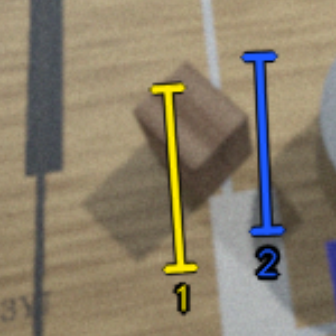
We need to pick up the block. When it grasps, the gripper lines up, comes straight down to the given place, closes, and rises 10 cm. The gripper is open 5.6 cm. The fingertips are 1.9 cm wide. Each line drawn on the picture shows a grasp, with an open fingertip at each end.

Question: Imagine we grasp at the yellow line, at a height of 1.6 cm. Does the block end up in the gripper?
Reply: No.
